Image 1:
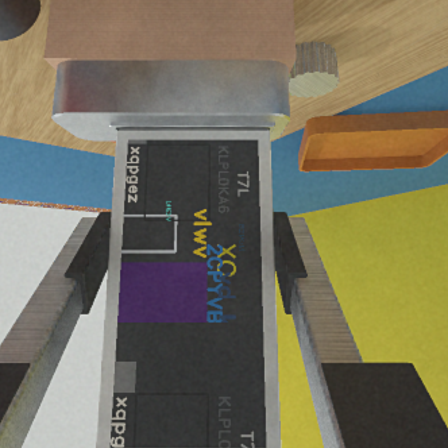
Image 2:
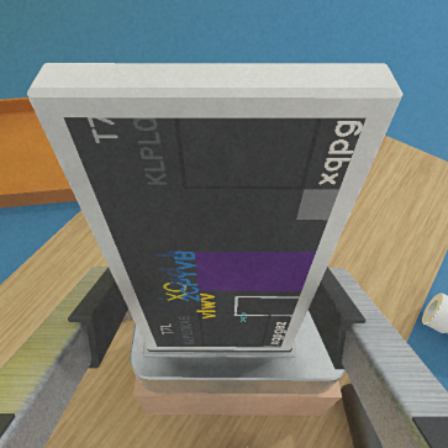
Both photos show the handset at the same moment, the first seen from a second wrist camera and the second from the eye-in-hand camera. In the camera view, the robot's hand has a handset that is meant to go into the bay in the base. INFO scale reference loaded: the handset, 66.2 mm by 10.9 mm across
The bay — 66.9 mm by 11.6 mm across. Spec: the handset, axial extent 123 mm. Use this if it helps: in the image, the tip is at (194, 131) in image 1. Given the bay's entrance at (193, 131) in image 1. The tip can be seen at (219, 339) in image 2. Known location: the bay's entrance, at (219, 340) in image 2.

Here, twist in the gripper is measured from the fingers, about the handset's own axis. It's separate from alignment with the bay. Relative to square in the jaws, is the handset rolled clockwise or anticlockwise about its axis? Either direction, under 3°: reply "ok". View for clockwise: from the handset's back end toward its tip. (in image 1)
ok
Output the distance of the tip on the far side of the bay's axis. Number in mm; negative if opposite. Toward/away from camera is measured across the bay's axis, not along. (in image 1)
0.1
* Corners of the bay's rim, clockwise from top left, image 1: (114, 127), (270, 127), (267, 134), (120, 134)
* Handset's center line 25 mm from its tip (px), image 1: (193, 188)
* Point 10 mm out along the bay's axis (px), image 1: (193, 153)
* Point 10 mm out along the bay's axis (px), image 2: (219, 331)
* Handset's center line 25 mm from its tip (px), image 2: (218, 316)
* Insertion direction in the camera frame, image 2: [0.00, 0.58, 0.82]
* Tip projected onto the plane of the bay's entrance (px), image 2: (219, 339)
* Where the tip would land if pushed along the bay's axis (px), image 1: (194, 131)
